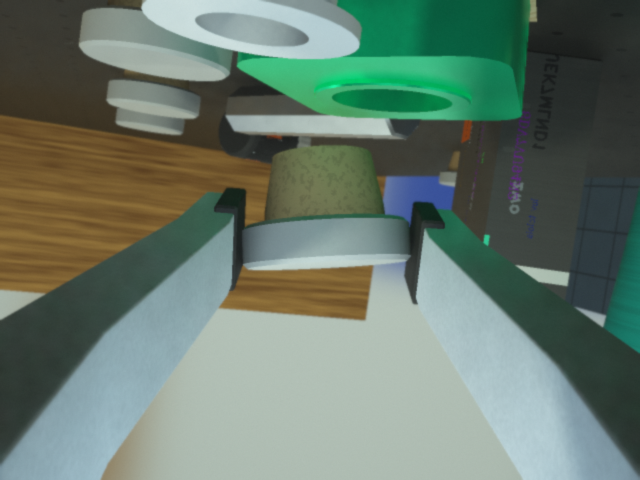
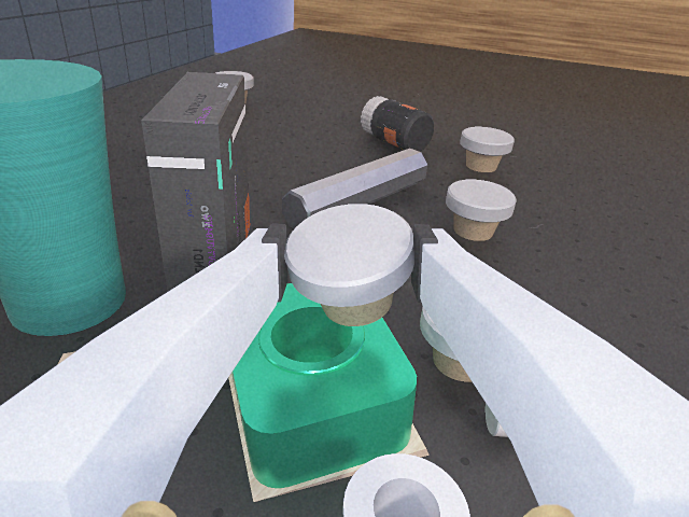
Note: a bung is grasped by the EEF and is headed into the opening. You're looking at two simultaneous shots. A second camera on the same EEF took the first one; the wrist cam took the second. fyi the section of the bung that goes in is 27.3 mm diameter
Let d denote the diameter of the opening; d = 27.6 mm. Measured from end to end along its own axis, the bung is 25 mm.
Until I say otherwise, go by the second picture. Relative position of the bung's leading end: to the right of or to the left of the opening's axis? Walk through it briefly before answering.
Leading end at (357, 300), opening at (312, 332)
Gap along the axis ≈ 13.6 mm
Pushed straight in, it lands at (356, 331)
Its miss has a component of 44.8 px to the right
Scale that way ≈ 2.96 px/mm
Offset = 44.8 / 2.96 = 15.1 mm
So: right

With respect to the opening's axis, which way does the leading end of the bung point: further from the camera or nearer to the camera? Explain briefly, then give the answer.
If it were straight, the bung would be seen about 51° from end-on
It's seen about 45° from end-on
Its tail end leans 51 - 45 = 6° nearer to the camera, so its leading end points further from the camera
So: further

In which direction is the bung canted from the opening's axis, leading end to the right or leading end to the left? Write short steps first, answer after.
Leading end at (357, 300)
20 mm back along its center line: (349, 252)
If it were straight, that would be at (358, 248)
The difference has a component of 8.6 px to the left
At about 3.33 px/mm, that's 8.6 / 3.33 = 2.6 mm
Its tail end leans asin(2.6 / 20) = 7° that way, so its leading end points to the right
So: right

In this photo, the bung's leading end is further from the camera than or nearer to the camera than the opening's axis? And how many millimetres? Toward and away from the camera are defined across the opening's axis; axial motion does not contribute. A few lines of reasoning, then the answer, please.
The second picture: leading end at (357, 300), opening at (312, 332)
The first picture: leading end at (321, 156), opening at (391, 101)
Let g be the gap along the axis, d the offset away from the second picture's camera, and s the offset to the right in the second picture
s ≈ 15.1 mm
In the second picture it looks 9.6 mm out along the axis: 0.74 g + 0.67 d - 0.04 s = 9.6
In the first picture it looks 13.2 mm out along the axis: 0.98 g + 0.18 d - 0.01 s = 13.2
Solving: g = 13.6 mm, d = 0.2 mm
So: further, 0.2 mm

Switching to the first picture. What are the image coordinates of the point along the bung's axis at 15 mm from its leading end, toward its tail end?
(324, 220)

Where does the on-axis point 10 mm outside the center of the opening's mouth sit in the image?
(388, 145)

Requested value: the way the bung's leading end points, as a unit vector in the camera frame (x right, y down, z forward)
[-0.05, -1.00, 0.08]

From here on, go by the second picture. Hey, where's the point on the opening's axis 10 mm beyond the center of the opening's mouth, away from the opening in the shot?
(310, 309)

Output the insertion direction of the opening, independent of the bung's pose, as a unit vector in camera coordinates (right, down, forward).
[0.00, 0.83, 0.56]

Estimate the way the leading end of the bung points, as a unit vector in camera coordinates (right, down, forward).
[0.13, 0.76, 0.64]

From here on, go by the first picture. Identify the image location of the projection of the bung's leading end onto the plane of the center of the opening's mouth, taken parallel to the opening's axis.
(325, 97)

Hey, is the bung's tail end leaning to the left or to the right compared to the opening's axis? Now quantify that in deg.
right, 7°

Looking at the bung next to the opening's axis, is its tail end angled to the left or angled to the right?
right
